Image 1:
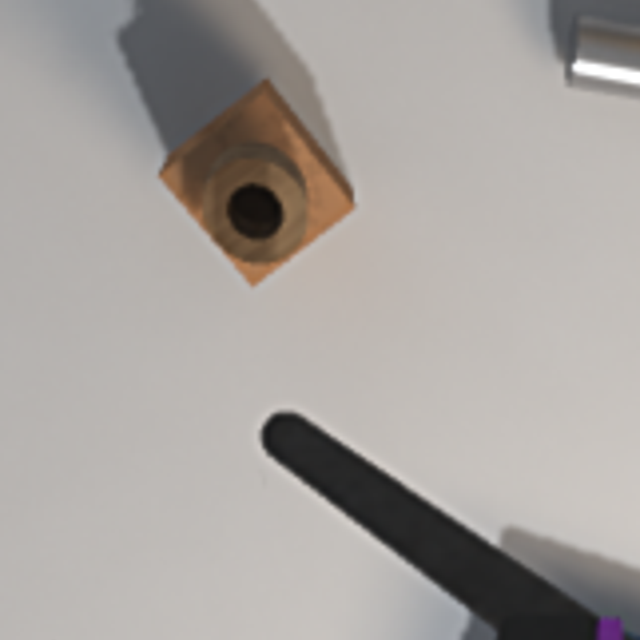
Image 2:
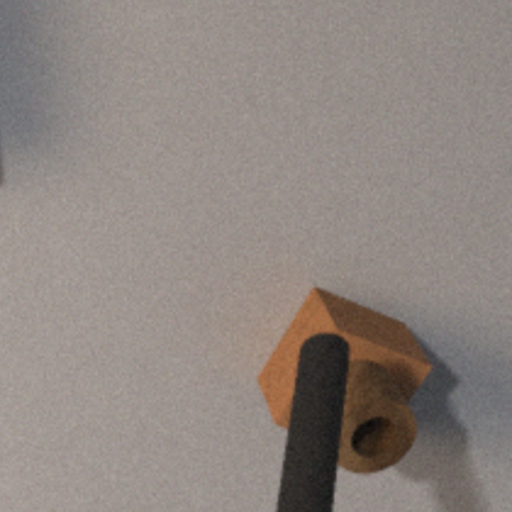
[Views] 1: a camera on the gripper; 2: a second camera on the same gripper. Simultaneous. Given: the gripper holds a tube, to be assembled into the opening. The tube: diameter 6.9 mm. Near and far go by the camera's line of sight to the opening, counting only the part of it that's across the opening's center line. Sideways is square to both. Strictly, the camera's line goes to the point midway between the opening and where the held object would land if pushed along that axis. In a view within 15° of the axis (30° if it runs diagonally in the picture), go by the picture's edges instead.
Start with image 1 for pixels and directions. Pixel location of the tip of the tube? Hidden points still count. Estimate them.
(286, 436)
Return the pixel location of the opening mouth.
(255, 212)
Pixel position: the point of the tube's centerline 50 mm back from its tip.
(436, 544)
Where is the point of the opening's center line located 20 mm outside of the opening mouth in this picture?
(251, 244)
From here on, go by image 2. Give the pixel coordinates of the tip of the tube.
(324, 352)
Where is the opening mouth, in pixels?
(373, 437)
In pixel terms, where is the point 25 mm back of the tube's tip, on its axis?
(309, 472)
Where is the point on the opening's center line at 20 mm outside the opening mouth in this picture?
(407, 503)
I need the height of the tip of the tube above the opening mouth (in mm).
13.8 mm
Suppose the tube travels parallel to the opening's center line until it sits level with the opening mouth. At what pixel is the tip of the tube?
(304, 312)
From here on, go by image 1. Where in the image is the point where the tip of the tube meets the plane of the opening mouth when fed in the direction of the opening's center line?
(287, 405)
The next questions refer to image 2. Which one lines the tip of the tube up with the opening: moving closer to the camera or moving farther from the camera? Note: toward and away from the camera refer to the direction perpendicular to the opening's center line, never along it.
farther
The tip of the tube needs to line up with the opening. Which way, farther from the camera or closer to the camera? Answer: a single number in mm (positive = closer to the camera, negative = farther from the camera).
-25.8
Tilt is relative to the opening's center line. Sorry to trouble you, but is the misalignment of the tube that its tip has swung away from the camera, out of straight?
No
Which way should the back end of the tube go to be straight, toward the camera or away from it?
Toward the camera, by 3°.
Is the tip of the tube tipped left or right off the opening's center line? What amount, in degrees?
right, 19°
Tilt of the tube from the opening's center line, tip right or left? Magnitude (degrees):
right, 19°
